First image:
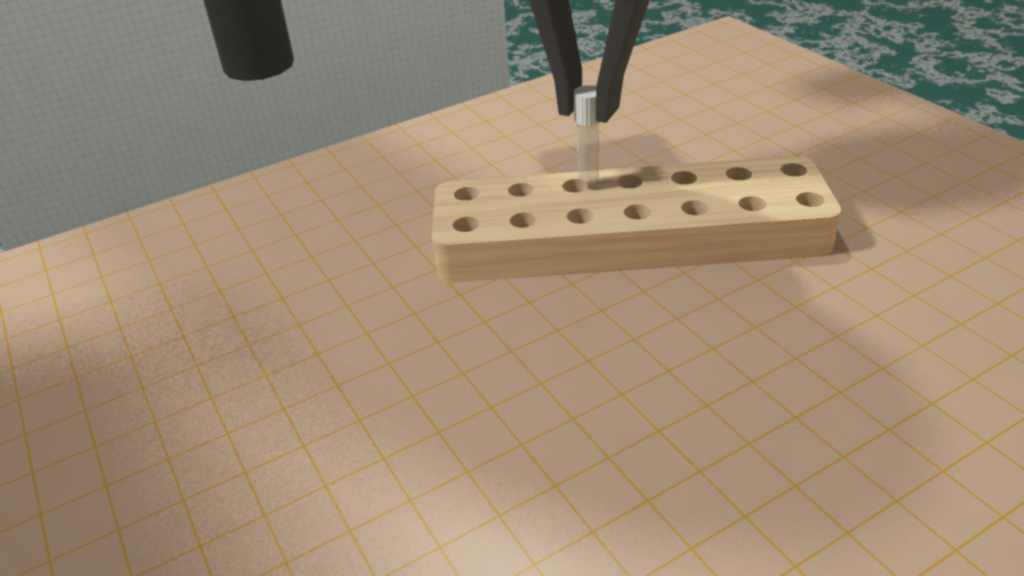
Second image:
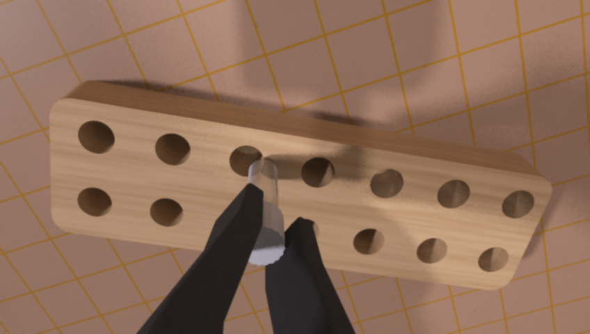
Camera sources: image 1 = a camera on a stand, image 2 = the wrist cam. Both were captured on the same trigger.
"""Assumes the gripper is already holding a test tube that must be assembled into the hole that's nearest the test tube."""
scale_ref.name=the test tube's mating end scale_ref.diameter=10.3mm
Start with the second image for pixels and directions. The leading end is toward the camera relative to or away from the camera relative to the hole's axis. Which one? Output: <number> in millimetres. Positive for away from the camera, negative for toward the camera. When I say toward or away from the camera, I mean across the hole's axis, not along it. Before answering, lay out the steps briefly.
The second image: leading end at (263, 171), hole at (246, 161)
The first image: leading end at (588, 179), hole at (575, 185)
Let g be the gap along the axis, d the offset away from the second image's camera, and s the offset to the right in the second image
s ≈ 6.2 mm
In the second image it looks 2.8 mm out along the axis: 0.43 g + 0.9 d - 0.04 s = 2.8
In the first image it looks 2.7 mm out along the axis: 0.85 g - 0.52 d + 0.09 s = 2.7
Solving: g = 3.6 mm, d = 1.7 mm
Answer: 1.7
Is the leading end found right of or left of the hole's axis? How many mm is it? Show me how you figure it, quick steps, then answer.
Leading end at (263, 171), hole at (246, 161)
Gap along the axis ≈ 3.6 mm
Pushed straight in, it lands at (263, 166)
Its miss has a component of 17.0 px right
Scale that way ≈ 2.76 px/mm
Offset = 17.0 / 2.76 = 6.2 mm
Answer: right, 6.2 mm
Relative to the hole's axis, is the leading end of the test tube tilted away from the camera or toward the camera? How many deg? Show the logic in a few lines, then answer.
Leading end at (263, 171)
30 mm back along its center line: (262, 215)
If it were straight, that would be at (261, 215)
The difference has a component of 0.1 px toward the camera
At about 2.83 px/mm, that's 0.1 / 2.83 = 0.0 mm
Its rear end leans asin(0.0 / 30) = 0° that way
Answer: 0°
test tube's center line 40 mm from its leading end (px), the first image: (588, 104)
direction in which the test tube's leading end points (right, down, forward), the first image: [0.06, 0.78, 0.62]
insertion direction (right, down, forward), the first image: [0.07, 0.78, 0.62]
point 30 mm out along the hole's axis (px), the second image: (241, 203)
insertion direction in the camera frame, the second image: [-0.04, -0.43, 0.90]
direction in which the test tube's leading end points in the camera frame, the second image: [-0.05, -0.43, 0.90]
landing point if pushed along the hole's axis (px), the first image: (588, 186)
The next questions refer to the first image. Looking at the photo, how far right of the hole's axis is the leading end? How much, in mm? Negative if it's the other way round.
6.4
